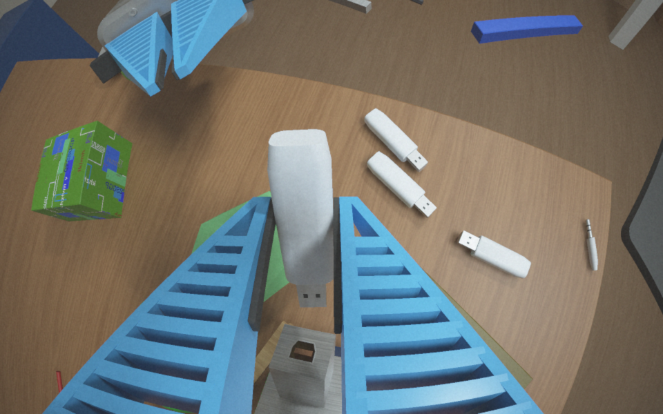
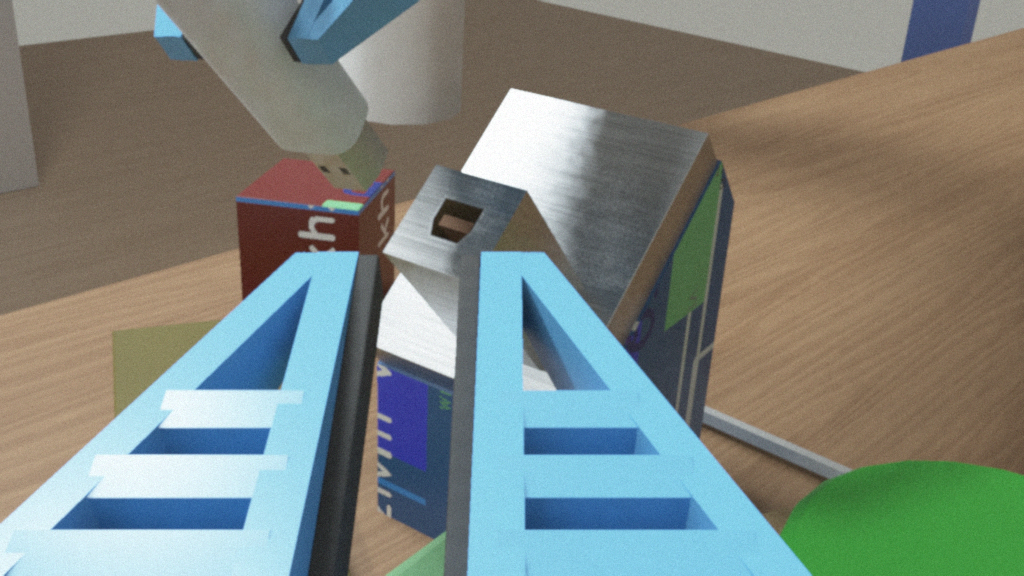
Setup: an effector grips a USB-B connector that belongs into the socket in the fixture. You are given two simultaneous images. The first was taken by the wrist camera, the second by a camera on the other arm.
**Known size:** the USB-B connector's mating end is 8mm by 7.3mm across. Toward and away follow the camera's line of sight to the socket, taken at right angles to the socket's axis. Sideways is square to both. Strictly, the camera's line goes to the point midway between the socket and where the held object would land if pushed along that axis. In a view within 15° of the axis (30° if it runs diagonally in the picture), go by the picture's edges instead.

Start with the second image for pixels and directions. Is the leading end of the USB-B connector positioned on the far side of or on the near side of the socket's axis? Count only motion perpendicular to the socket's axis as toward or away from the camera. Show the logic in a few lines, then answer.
The second image: tip at (358,170), socket at (454,221)
The first image: tip at (313,298), socket at (303,351)
Let g be the gap along the axis, d the offset away from the second image's camera, and s the offset to the right in the second image
s ≈ -7.3 mm
In the second image it looks 14.8 mm out along the axis: 0.65 g + 0.76 d + 0.02 s = 14.8
In the first image it looks 15.9 mm out along the axis: 0.45 g - 0.67 d - 0.59 s = 15.9
Solving: g = 24.2 mm, d = -1.0 mm
=> near side
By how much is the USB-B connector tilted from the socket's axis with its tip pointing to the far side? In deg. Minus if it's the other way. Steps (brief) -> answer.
If it were straight, the USB-B connector would be seen about 46° from end-on
It's seen about 42° from end-on
Its back end leans 46 - 42 = 4° to the near side, so its tip points to the far side
=> 4
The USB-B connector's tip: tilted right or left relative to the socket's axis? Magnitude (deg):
left, 1°
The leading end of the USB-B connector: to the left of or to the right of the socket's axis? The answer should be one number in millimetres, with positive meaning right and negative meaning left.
-7.3
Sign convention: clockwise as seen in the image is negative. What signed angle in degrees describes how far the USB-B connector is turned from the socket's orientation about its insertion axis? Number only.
12
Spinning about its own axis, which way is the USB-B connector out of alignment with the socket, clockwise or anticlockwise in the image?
It's out anticlockwise.
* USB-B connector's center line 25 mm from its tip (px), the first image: (306,236)
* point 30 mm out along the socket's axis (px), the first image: (298,303)
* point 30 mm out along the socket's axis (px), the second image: (378,114)
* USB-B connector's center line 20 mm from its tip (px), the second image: (298,91)
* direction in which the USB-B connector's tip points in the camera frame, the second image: [0.29, 0.44, 0.85]
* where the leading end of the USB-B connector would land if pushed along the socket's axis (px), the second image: (422,250)
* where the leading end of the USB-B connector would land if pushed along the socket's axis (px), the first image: (315,336)
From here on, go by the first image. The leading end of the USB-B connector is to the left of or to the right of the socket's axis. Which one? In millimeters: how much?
right, 4.6 mm
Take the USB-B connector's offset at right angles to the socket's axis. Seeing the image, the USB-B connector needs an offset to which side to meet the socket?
The left
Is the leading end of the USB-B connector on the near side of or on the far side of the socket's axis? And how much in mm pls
far side, 5.8 mm
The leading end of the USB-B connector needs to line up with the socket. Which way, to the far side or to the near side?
near side
